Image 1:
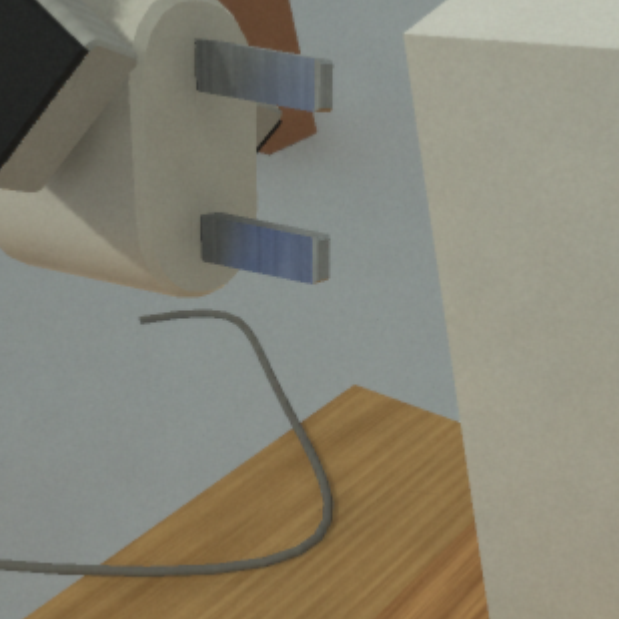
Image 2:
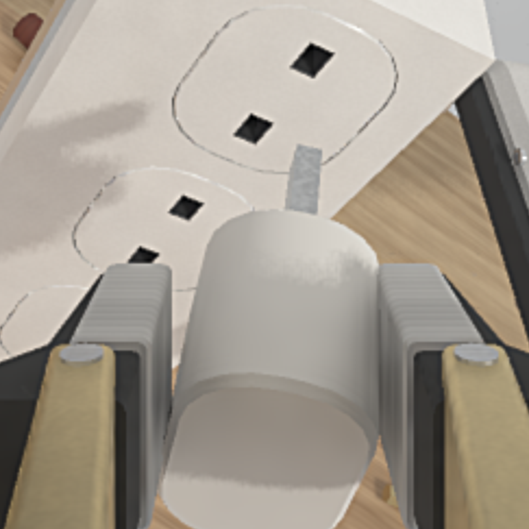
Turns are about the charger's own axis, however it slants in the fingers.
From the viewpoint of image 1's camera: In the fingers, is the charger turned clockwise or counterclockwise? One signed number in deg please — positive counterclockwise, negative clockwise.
11
